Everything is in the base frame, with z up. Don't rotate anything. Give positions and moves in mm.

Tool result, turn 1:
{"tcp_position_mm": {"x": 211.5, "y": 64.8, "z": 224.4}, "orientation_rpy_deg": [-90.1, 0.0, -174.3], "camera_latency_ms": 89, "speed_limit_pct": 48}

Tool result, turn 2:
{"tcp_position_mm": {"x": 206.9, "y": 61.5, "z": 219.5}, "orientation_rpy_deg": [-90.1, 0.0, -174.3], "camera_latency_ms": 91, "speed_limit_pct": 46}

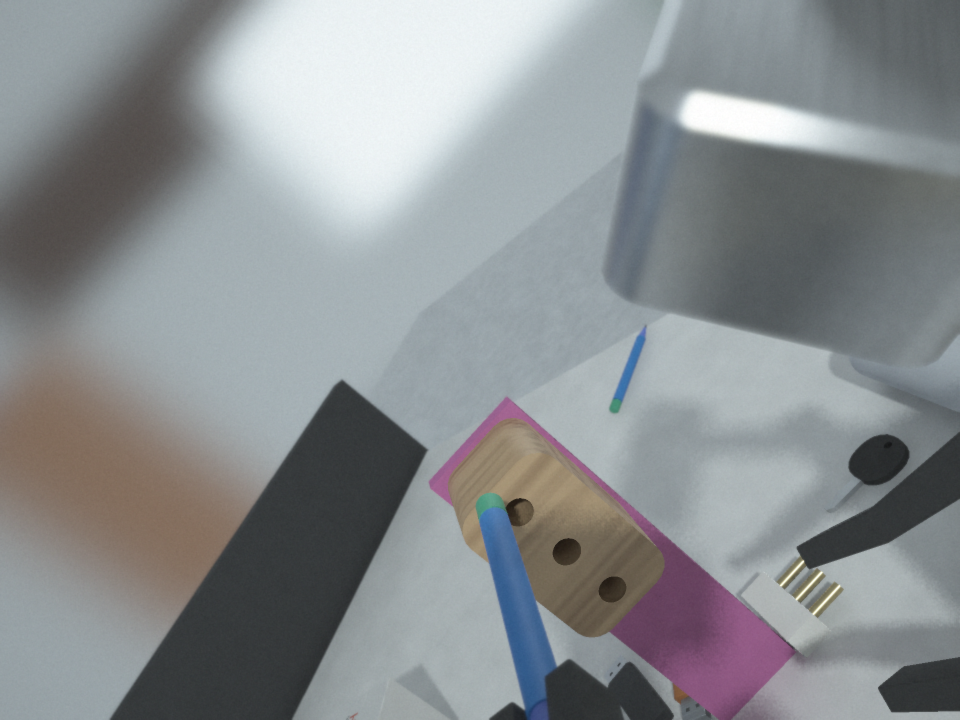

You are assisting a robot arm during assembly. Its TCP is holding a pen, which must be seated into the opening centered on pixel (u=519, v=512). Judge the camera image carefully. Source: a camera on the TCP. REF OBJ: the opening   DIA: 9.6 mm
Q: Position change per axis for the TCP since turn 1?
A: {"x": -4.6, "y": -3.3, "z": -4.9}
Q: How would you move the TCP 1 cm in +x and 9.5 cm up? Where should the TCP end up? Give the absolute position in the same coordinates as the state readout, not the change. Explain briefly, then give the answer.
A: Now at {"x": 206.9, "y": 61.5, "z": 219.5}
Move by {"x": 10.0, "y": 0.0, "z": 95.0}
x: 206.9 + 10.0 = 216.9
y: 61.5 + 0.0 = 61.5
z: 219.5 + 95.0 = 314.5
=> {"x": 216.9, "y": 61.5, "z": 314.5}
